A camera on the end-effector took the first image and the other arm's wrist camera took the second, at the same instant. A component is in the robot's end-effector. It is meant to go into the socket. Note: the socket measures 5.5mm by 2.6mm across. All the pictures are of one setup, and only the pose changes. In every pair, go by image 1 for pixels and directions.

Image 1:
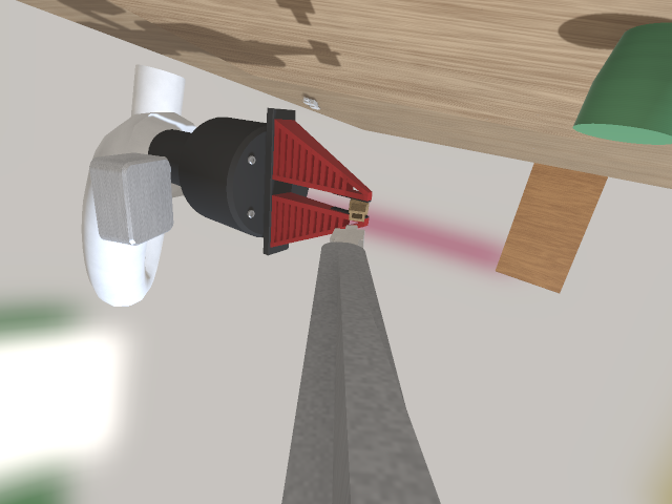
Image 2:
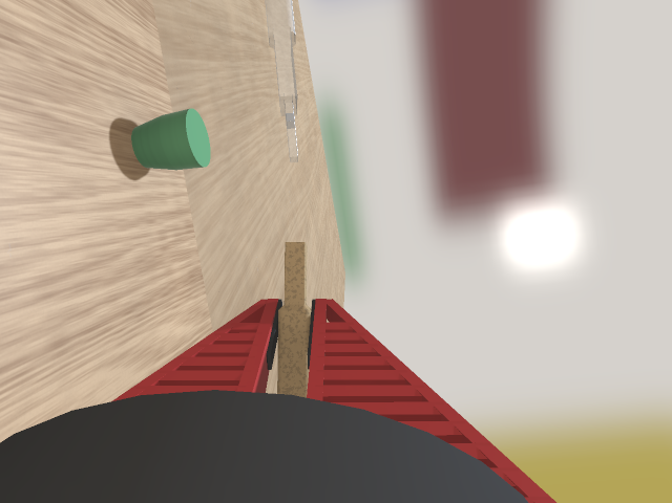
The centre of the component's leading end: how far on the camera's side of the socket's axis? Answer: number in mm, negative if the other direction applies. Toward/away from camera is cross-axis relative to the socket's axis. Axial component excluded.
0.5
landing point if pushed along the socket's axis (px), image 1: [354, 214]

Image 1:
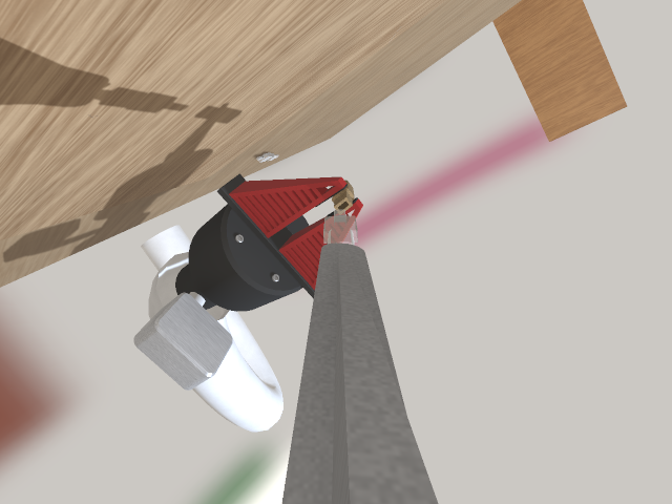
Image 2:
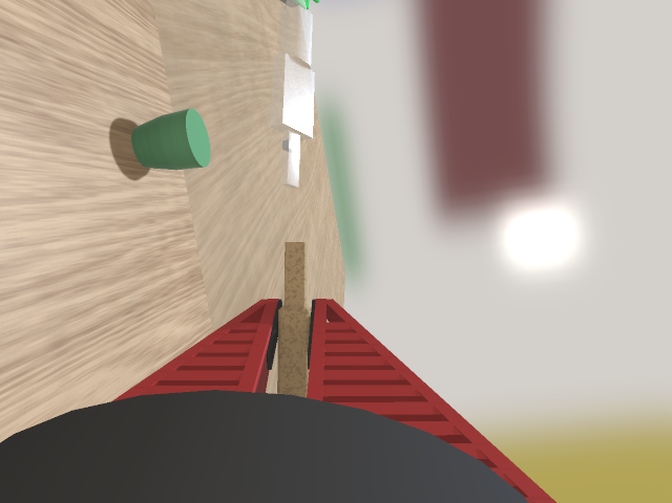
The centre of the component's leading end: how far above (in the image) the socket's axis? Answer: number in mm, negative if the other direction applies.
1.0
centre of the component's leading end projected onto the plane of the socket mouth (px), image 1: [340, 204]

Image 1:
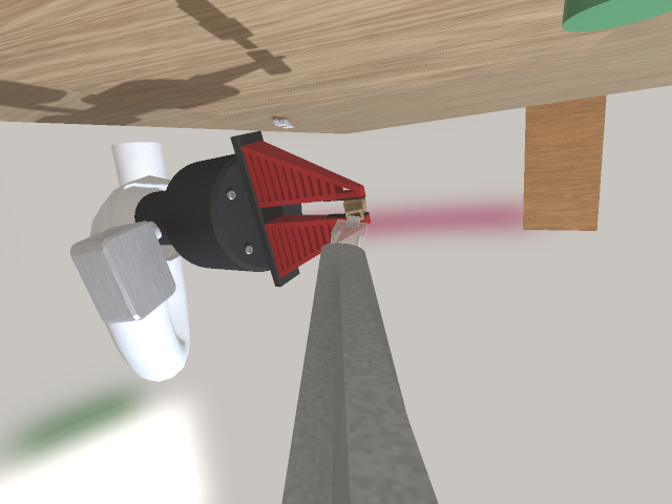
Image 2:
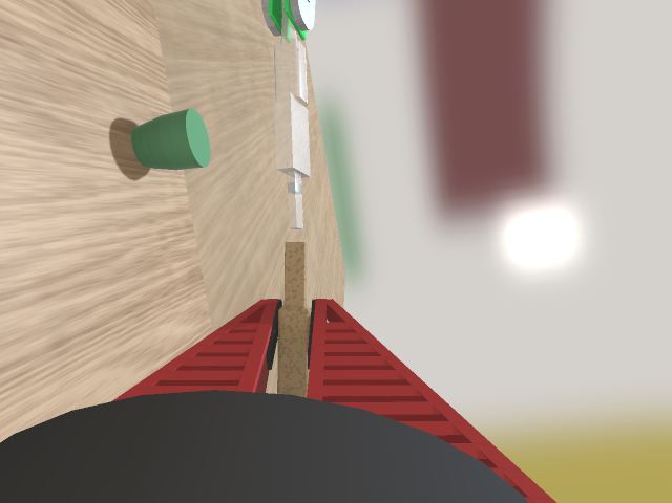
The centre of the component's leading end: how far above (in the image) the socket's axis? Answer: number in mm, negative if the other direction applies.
0.0
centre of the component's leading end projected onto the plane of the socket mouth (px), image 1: [354, 216]

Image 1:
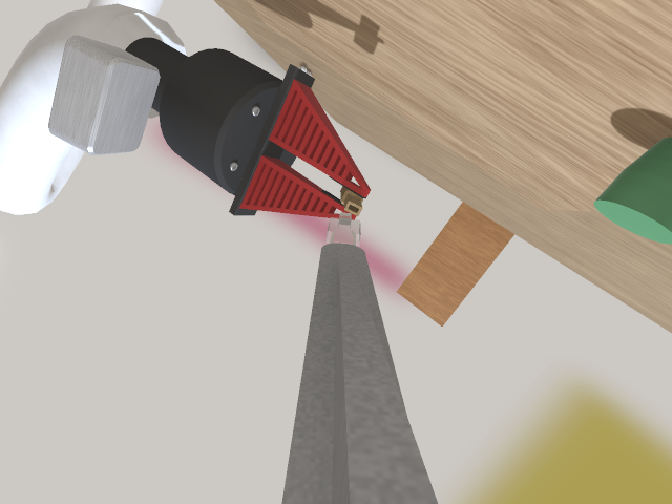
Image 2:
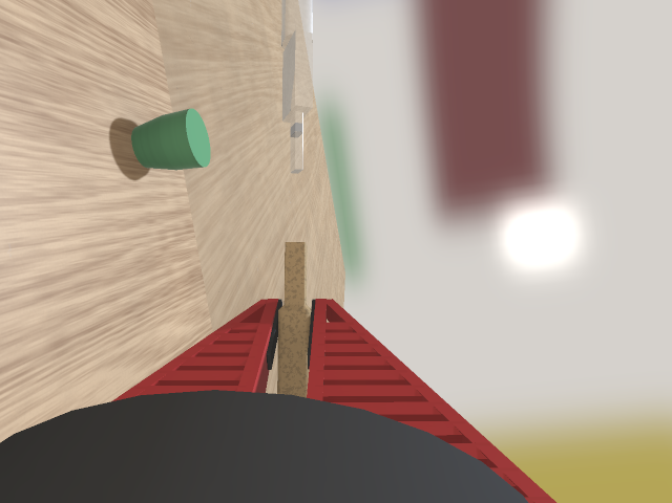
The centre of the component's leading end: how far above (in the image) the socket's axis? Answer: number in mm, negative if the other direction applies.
1.9
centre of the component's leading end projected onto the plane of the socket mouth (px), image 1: [344, 205]
